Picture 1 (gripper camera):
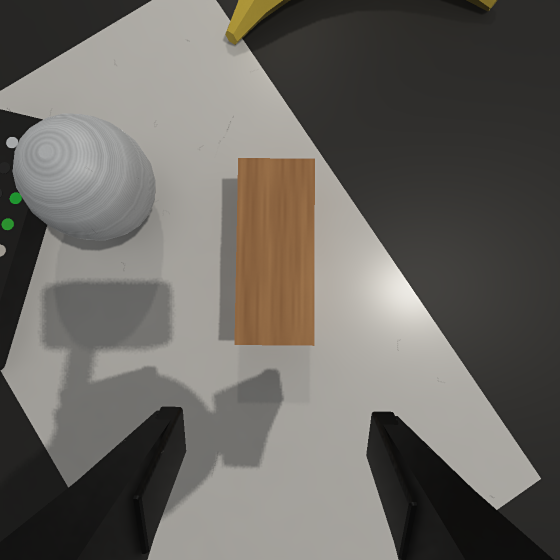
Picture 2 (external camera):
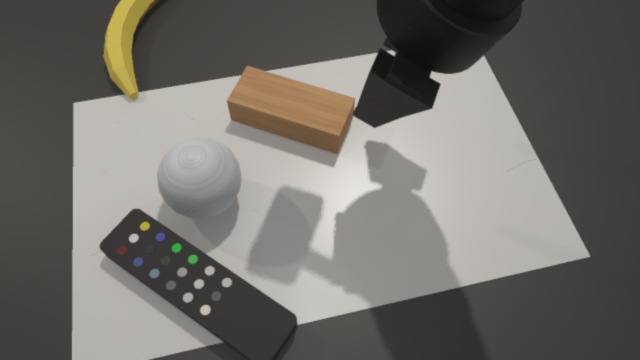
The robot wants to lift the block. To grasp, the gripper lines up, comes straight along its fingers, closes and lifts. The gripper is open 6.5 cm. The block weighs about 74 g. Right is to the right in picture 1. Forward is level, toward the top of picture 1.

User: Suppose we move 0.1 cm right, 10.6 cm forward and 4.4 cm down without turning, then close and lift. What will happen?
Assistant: The fingers miss it, and close on air.

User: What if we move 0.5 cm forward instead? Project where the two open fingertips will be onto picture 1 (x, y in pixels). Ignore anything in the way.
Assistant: (184, 414) and (367, 418)

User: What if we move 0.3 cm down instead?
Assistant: (187, 426) and (366, 430)

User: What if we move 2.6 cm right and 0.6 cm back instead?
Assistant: (259, 447) and (443, 452)

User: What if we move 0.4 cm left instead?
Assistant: (174, 429) and (357, 434)

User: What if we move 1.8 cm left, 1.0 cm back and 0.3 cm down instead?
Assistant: (137, 455) and (316, 459)

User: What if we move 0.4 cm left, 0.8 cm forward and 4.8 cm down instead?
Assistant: (207, 374) and (333, 376)

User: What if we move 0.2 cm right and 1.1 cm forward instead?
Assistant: (191, 397) and (373, 401)

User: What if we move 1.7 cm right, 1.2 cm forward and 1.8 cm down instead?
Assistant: (239, 380) and (395, 383)
